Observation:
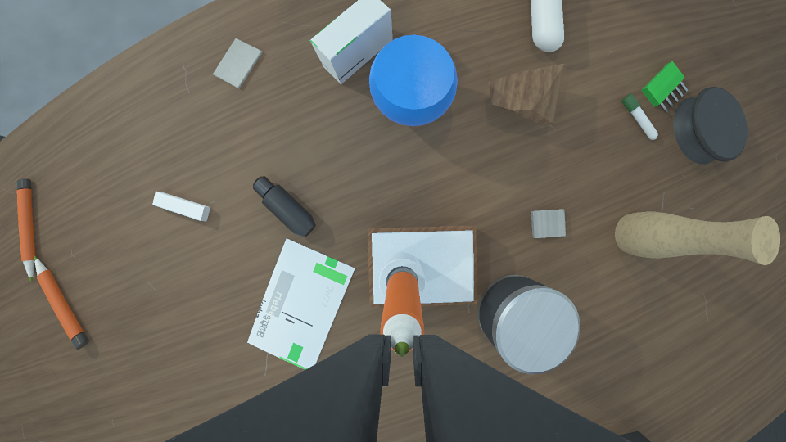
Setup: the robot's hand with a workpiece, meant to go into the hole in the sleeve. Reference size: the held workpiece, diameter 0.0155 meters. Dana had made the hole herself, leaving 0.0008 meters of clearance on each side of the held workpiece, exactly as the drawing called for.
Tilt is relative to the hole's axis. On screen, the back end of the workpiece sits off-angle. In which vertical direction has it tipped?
Down
